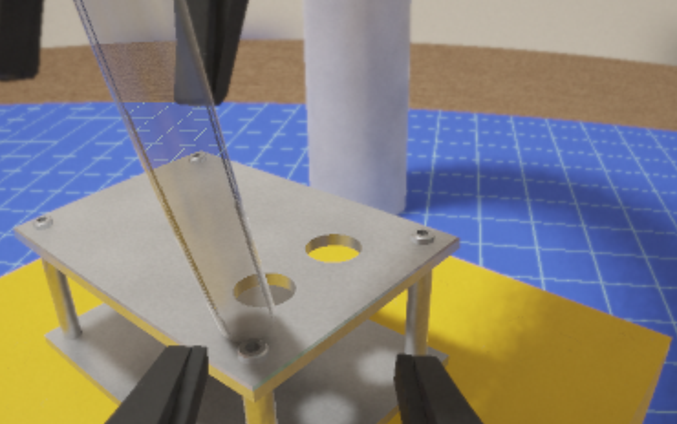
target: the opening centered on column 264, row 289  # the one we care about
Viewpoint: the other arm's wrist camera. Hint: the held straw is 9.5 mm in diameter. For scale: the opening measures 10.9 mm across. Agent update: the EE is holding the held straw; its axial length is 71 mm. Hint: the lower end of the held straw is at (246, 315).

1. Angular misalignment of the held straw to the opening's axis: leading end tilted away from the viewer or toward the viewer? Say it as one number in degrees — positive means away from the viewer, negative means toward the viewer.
26
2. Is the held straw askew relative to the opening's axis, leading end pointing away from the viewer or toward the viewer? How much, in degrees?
26° away
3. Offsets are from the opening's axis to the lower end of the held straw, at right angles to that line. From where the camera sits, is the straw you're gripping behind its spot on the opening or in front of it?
In front
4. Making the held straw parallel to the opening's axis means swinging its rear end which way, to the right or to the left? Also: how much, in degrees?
7° right
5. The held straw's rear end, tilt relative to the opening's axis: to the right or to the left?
left
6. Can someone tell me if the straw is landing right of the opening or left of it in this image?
It's landing left of it.
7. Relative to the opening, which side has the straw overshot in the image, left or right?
Left
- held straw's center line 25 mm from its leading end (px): (208, 220)
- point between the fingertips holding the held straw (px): (118, 93)
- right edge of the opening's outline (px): (295, 286)
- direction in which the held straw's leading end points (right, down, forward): [0.06, 0.57, 0.82]
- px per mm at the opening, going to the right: 5.8
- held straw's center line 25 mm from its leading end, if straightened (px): (230, 166)
